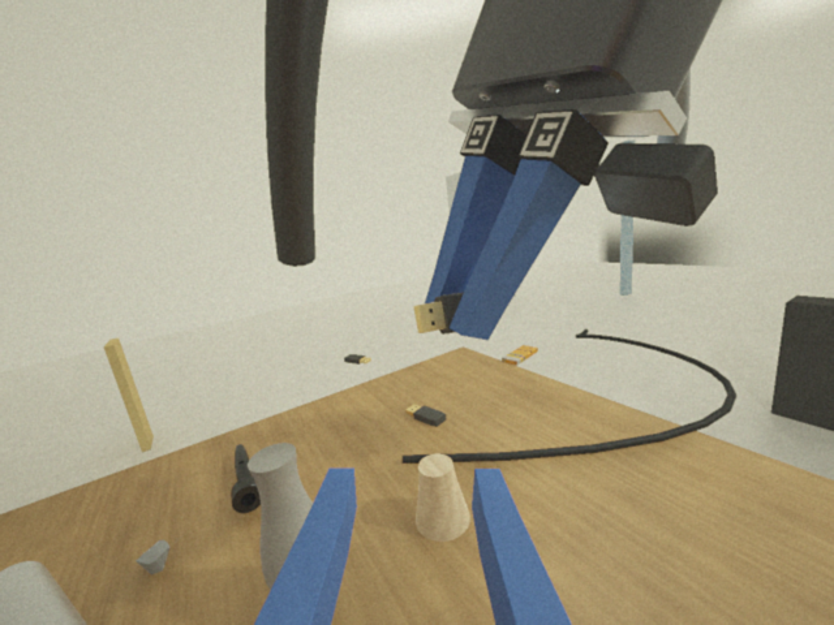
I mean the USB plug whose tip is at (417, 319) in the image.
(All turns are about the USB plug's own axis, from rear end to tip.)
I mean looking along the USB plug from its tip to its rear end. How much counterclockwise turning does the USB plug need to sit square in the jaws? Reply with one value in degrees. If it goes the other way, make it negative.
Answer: -28
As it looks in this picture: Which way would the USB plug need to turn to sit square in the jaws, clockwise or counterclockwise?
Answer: Clockwise
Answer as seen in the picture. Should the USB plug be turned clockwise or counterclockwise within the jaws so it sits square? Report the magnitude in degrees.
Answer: 28° clockwise
